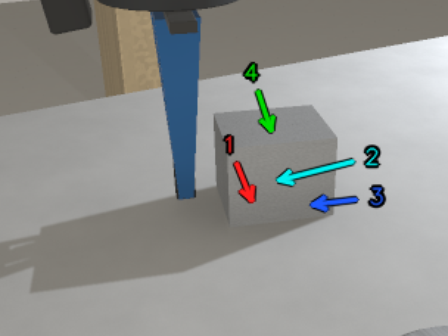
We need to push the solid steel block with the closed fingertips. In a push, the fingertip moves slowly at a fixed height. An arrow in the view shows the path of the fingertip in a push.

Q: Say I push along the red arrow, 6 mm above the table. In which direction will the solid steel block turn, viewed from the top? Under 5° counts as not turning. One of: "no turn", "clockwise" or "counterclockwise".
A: counterclockwise
